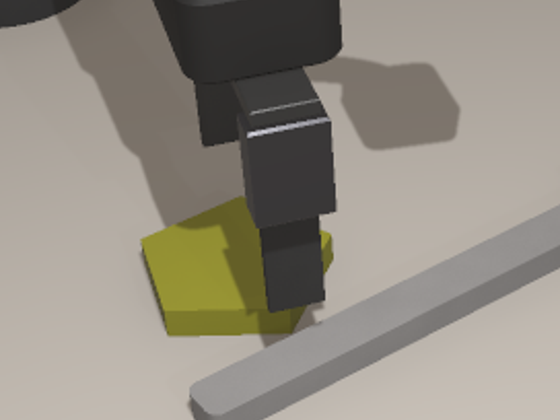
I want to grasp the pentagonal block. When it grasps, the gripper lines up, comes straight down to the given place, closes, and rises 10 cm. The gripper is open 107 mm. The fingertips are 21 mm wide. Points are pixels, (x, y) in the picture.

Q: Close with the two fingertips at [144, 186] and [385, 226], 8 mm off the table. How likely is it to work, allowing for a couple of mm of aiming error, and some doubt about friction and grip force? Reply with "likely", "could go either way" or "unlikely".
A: unlikely
